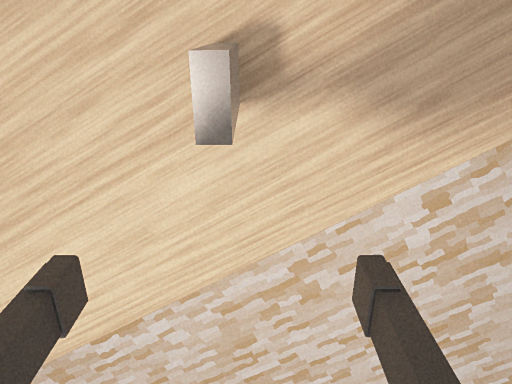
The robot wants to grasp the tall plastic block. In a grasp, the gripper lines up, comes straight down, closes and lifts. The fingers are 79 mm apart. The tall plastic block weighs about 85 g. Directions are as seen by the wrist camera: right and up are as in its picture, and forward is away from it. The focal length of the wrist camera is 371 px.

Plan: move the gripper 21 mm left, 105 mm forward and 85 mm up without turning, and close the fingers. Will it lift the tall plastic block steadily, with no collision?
Yes.

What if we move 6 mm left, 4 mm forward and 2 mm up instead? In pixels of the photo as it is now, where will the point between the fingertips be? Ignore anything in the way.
[201, 269]

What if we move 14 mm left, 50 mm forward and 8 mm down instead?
[198, 270]

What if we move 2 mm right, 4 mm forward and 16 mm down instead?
[227, 327]

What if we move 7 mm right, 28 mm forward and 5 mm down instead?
[245, 274]

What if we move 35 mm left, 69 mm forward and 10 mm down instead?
[160, 265]

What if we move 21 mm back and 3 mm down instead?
[211, 309]

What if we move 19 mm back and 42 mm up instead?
[211, 123]
